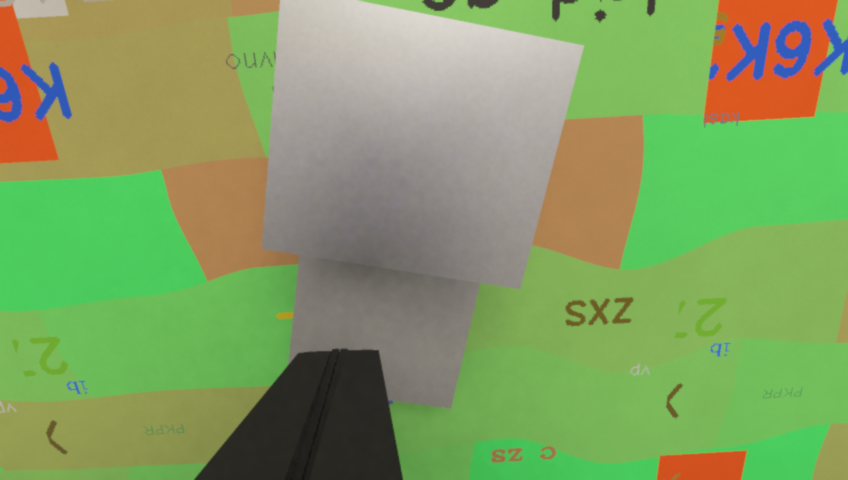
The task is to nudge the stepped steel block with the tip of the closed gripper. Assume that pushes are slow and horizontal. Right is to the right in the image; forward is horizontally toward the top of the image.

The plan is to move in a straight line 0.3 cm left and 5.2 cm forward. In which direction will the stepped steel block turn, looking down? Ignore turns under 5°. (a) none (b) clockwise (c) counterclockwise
b

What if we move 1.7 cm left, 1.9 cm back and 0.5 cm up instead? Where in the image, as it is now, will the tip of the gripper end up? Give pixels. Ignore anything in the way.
(257, 455)
